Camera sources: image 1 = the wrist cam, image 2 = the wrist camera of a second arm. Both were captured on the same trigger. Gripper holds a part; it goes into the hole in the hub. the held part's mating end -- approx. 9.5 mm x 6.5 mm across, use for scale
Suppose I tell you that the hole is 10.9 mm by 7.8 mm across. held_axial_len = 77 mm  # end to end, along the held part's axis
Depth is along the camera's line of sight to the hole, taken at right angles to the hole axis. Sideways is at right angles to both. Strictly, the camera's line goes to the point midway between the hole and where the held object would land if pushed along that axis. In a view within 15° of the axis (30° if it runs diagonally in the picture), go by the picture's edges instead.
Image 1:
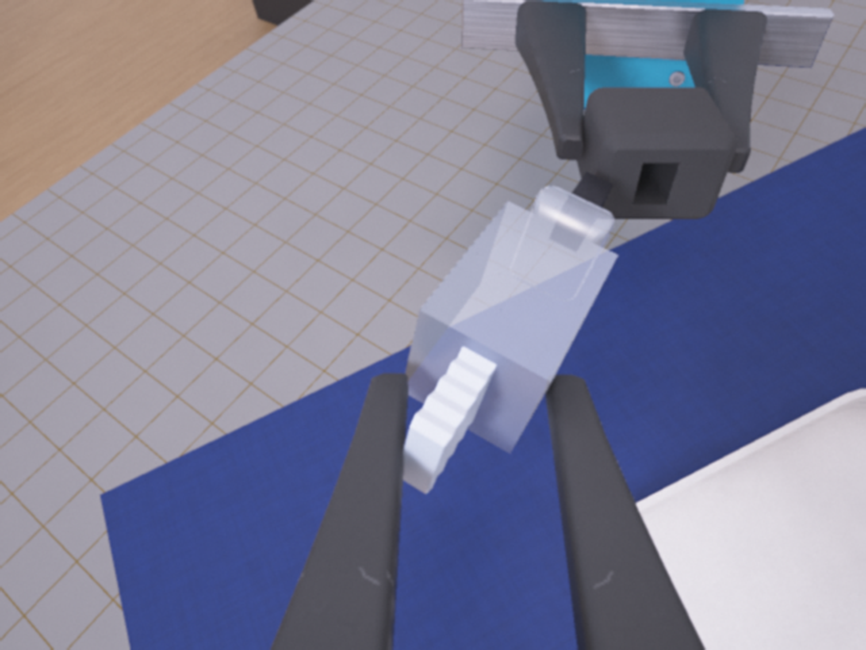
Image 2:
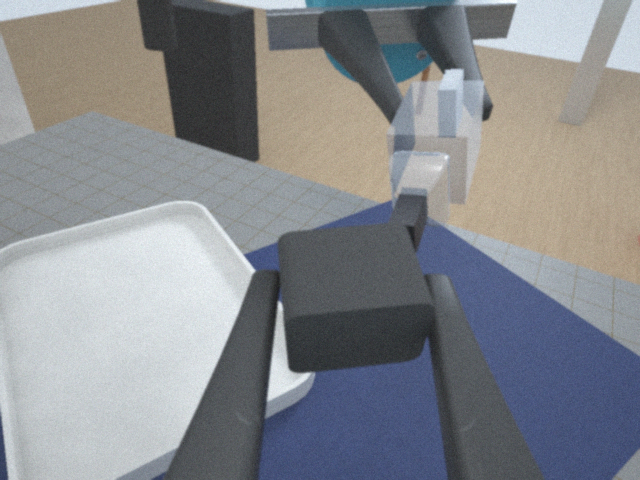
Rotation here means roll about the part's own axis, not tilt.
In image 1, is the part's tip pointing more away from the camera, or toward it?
away
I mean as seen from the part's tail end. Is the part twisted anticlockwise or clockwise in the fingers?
clockwise
